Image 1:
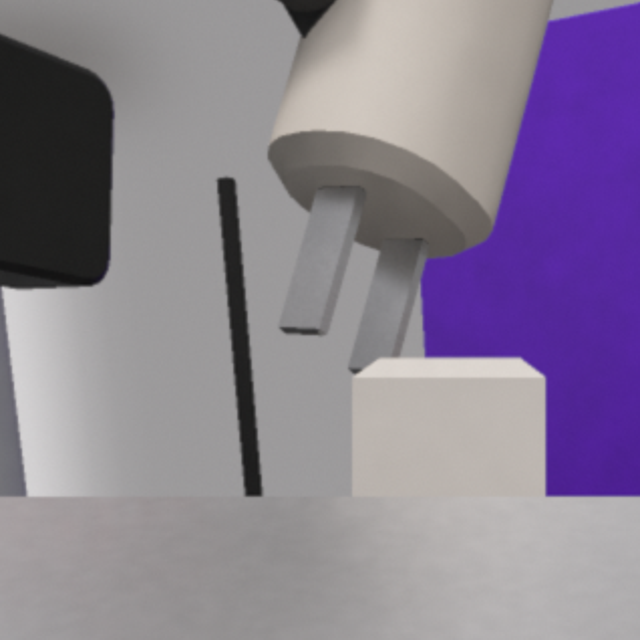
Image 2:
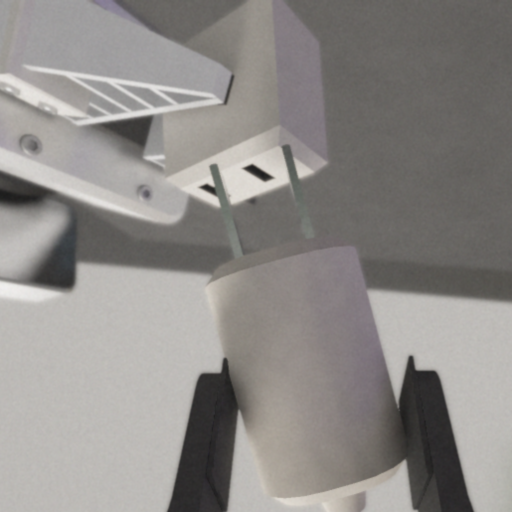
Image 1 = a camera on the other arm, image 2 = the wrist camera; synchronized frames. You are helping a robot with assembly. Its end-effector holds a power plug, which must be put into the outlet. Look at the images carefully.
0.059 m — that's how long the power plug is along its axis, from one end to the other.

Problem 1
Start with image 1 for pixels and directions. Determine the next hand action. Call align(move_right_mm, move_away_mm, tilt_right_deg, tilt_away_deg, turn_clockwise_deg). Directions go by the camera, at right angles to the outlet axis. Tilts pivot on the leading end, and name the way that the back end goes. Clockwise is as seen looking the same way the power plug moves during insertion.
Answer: align(11.8, -16.2, -15, -3, -32)
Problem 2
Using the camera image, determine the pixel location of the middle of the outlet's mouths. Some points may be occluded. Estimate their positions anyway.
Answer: x=446, y=381
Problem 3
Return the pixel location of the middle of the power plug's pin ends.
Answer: x=337, y=354
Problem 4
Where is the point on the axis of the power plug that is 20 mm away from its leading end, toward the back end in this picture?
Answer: x=381, y=195
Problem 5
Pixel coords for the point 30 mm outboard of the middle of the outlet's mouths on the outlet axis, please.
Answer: x=446, y=91
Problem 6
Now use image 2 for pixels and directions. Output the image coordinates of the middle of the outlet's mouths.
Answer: x=236, y=182
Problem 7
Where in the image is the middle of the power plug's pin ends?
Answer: x=250, y=160
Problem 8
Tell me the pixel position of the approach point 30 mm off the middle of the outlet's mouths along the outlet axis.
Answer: x=243, y=318
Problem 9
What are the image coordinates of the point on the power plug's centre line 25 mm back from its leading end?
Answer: x=288, y=297
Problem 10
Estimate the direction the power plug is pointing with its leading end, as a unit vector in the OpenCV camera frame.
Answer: [-0.26, -0.96, -0.06]
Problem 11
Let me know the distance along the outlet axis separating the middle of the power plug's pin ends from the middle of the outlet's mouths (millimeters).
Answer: 6
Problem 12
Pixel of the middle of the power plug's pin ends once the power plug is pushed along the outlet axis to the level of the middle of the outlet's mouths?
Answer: x=249, y=128
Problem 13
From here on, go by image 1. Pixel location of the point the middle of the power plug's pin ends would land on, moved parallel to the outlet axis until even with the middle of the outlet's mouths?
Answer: x=337, y=405
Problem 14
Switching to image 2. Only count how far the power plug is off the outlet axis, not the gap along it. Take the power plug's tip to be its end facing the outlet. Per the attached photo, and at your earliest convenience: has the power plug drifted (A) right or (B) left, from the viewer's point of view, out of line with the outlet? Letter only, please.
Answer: A
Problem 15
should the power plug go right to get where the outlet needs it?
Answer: no
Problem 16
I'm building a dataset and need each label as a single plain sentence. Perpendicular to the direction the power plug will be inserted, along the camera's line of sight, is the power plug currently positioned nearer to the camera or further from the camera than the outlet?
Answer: It is positioned nearer to the camera.
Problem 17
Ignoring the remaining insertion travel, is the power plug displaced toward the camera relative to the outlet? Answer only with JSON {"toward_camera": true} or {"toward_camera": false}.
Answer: {"toward_camera": true}
